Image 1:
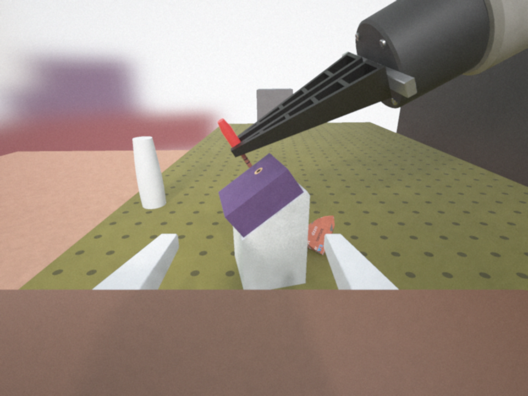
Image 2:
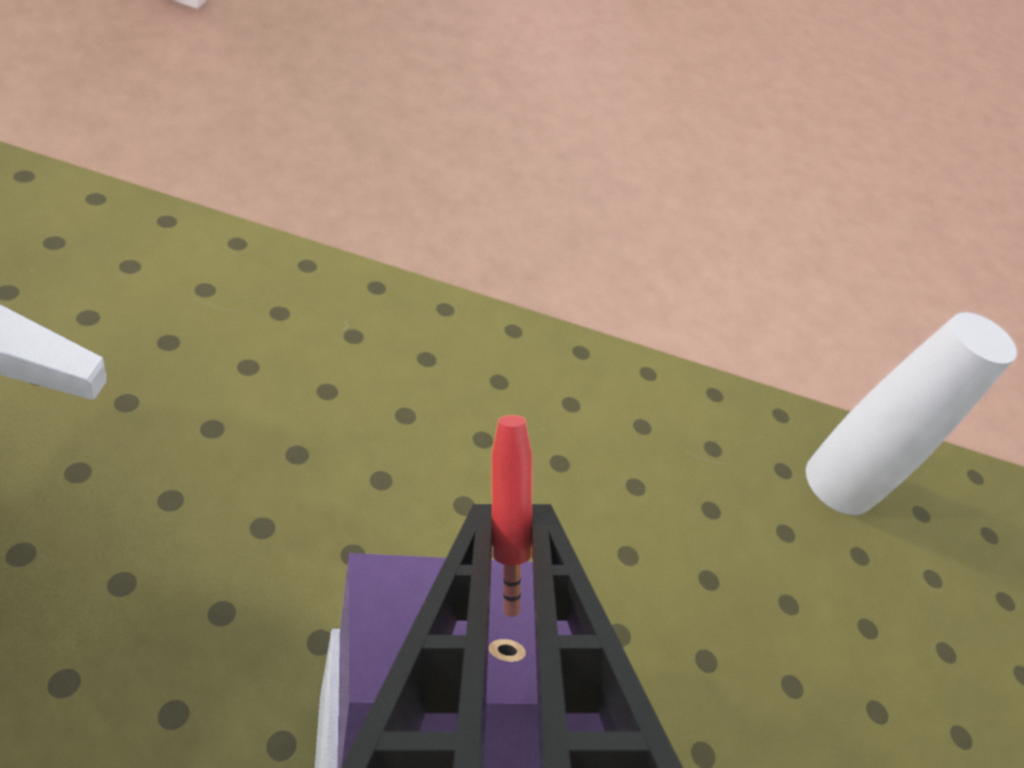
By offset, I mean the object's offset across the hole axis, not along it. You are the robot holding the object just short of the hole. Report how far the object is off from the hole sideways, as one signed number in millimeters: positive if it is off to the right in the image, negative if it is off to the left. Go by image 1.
-2.9 mm
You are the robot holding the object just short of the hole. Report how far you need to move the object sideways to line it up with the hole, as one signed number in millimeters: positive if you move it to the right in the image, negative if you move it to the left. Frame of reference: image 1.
+2.9 mm
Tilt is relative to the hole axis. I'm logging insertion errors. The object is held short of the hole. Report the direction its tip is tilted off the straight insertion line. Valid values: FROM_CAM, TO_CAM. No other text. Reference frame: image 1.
FROM_CAM
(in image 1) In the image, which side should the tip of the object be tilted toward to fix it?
Right
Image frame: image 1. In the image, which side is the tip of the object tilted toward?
Left
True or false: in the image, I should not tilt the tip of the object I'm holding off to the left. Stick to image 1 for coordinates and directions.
True
